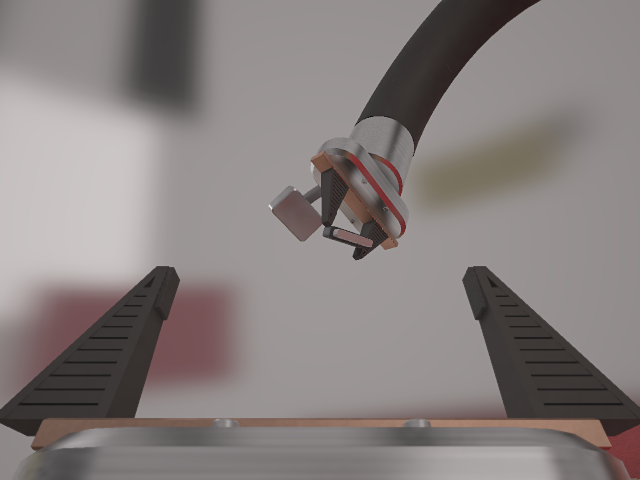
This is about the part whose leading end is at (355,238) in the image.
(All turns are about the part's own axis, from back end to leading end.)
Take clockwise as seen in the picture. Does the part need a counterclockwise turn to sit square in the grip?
No

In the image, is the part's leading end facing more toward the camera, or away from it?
Toward

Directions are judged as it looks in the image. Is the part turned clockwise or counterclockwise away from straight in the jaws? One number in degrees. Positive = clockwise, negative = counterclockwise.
-26

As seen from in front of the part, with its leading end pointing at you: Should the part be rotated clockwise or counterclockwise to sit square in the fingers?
Clockwise
